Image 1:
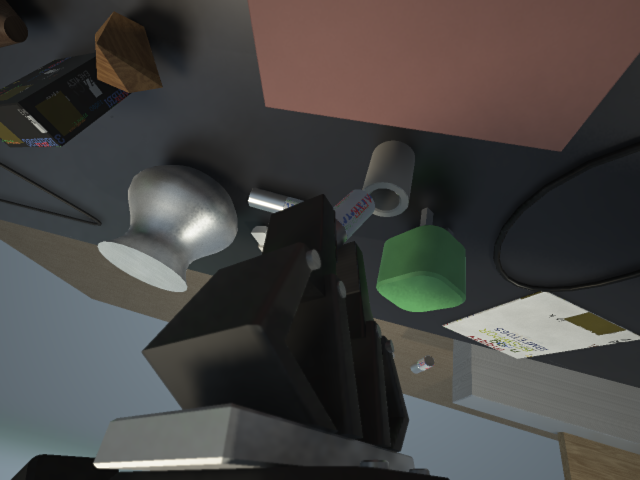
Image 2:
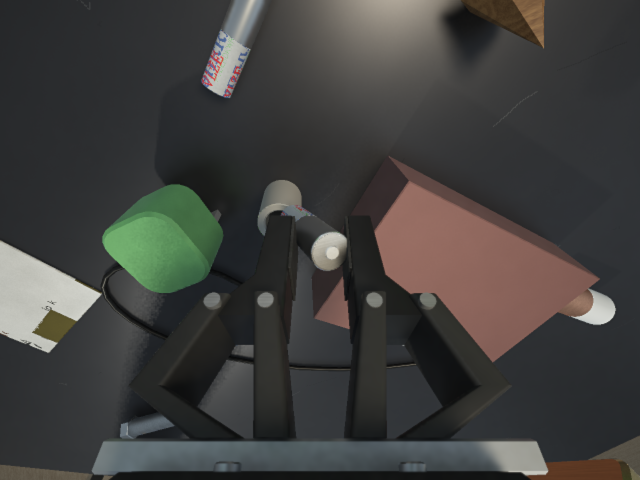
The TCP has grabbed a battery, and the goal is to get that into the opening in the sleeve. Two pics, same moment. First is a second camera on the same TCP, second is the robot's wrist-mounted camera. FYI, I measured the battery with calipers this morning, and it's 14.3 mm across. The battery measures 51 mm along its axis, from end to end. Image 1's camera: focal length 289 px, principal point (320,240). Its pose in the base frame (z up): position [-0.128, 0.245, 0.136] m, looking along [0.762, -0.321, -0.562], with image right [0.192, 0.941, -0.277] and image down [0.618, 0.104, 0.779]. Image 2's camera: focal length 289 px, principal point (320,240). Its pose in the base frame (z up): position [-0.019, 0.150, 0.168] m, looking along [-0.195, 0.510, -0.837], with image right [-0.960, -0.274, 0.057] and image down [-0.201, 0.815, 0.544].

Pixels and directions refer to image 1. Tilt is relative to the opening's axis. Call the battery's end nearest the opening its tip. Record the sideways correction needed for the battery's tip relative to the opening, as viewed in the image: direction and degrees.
Left, 21°
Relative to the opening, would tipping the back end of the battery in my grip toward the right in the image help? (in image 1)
Yes
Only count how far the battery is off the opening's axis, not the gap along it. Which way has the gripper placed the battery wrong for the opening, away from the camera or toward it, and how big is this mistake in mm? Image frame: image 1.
Toward the camera, 3.8 mm.
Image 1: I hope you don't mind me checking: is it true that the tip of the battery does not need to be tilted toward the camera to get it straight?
No
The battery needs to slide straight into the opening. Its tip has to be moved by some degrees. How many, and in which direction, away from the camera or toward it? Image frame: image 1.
8 degrees, toward the camera.
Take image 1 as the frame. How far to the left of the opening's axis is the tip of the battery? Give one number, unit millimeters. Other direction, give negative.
+10.0
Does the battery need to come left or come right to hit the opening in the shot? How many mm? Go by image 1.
Right, 10.0 mm
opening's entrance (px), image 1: (383,201)
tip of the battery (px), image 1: (361,202)
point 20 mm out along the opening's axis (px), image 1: (377,232)
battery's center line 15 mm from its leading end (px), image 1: (344,219)
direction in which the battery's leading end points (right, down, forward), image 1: [0.59, -0.56, 0.58]
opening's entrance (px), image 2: (279,223)
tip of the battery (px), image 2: (293,219)
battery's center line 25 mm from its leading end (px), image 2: (309,232)
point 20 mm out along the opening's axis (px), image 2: (276,244)
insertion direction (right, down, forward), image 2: [-0.06, -0.54, 0.84]
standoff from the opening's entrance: 7.8 mm
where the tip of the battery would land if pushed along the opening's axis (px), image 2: (294,211)
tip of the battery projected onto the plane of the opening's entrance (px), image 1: (364,191)
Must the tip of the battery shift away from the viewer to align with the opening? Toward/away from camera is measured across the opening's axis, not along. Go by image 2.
yes
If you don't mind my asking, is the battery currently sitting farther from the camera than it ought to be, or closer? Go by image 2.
closer
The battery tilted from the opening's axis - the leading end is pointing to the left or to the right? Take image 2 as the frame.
left
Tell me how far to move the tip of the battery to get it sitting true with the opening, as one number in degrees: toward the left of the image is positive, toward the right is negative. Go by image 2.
-14°
